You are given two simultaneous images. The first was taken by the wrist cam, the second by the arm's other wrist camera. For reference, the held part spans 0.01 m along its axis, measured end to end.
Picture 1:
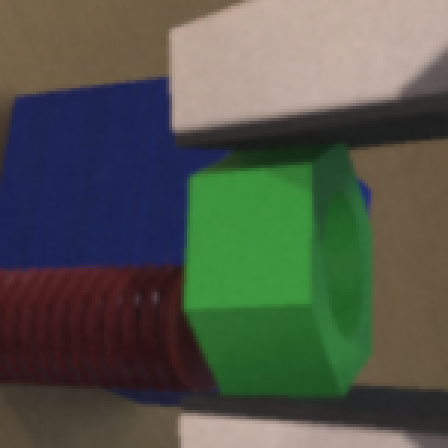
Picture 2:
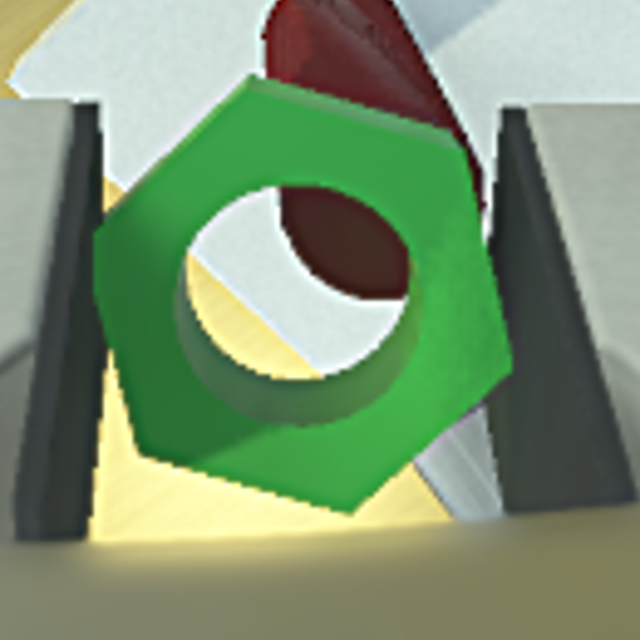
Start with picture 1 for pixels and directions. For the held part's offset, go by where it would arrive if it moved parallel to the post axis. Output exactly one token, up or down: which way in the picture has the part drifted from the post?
up
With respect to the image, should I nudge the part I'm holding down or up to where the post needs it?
down
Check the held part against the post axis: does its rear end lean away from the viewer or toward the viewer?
Away
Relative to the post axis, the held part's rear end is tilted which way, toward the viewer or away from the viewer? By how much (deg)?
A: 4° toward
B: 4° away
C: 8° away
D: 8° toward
C
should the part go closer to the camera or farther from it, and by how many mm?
farther from the camera, 3 mm
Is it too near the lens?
Yes
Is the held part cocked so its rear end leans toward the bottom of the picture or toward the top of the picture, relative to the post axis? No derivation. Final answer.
Up
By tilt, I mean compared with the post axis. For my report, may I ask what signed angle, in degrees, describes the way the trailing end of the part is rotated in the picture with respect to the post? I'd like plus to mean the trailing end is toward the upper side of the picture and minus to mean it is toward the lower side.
+3°
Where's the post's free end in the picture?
[207, 328]
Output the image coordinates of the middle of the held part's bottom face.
[226, 273]
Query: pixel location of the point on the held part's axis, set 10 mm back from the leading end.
[341, 265]
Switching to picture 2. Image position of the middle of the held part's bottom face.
[298, 270]
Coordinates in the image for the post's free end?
[384, 207]
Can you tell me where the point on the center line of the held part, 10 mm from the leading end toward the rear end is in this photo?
[299, 306]
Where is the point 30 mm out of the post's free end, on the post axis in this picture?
[448, 421]
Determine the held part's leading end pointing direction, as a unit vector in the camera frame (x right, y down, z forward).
[0.05, -0.06, 1.00]
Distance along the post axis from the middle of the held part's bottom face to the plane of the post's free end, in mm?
3 mm
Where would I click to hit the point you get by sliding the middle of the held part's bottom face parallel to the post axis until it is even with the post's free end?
[296, 250]
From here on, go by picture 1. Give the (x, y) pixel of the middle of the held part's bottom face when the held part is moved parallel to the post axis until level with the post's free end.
[192, 274]
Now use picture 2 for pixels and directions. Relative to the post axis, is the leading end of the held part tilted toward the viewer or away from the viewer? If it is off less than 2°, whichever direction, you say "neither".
Away
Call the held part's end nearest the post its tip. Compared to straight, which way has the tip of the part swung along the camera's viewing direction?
Away from the camera
